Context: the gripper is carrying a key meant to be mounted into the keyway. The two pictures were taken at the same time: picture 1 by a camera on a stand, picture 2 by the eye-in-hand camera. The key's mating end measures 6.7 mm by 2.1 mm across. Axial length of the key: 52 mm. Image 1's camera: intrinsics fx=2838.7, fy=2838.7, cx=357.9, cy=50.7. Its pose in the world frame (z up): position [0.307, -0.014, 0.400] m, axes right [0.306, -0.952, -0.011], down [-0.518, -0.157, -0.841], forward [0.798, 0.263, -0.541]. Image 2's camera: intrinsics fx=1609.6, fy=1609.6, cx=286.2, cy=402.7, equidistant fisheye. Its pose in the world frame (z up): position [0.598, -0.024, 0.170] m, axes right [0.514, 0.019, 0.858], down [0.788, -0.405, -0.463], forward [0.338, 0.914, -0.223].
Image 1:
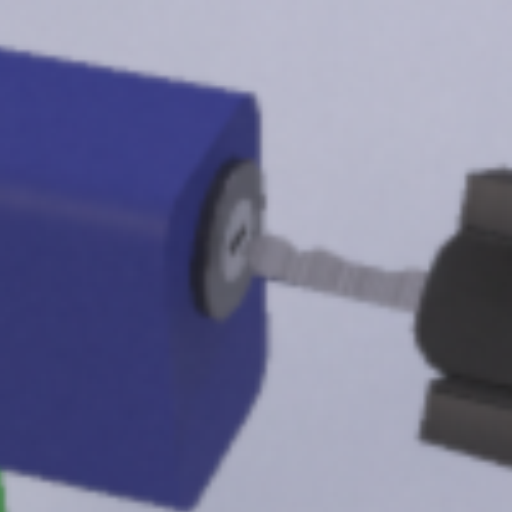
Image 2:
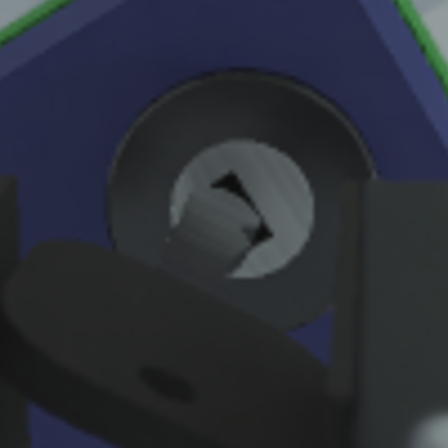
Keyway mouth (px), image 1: (237, 240)
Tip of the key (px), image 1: (244, 251)
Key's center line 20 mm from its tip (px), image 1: (368, 279)
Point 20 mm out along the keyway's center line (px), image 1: (361, 265)
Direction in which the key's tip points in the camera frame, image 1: [-0.94, -0.19, 0.29]
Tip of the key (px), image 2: (227, 203)
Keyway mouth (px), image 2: (242, 210)
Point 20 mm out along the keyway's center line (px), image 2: (227, 281)
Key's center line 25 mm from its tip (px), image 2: (196, 291)
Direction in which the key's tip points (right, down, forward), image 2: [0.05, -0.37, 0.93]
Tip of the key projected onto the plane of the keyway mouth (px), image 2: (228, 198)
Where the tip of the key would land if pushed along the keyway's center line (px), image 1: (233, 248)
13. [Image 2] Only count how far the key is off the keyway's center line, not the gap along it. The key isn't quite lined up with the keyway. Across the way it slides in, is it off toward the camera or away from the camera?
toward
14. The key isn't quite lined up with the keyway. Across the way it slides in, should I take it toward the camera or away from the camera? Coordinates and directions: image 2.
away
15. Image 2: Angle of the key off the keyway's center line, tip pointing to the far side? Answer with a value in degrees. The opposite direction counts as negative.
1
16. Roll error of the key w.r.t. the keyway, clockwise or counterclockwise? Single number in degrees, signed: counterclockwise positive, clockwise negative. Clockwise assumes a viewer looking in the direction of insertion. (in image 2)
33
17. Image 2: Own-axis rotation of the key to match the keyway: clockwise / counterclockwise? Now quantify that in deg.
33 deg clockwise
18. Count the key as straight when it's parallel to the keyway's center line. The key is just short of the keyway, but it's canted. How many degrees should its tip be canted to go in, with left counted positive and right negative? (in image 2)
+2°
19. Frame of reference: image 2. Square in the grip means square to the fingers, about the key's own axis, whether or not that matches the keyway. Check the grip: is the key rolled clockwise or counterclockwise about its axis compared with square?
Clockwise
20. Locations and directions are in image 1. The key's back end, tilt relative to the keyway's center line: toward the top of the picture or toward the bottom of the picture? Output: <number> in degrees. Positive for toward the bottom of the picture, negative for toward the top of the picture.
1
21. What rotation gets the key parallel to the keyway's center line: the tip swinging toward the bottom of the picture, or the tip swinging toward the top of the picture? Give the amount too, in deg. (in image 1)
1 deg down
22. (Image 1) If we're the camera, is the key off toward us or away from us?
toward us
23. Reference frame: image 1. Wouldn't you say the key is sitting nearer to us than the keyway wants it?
Yes
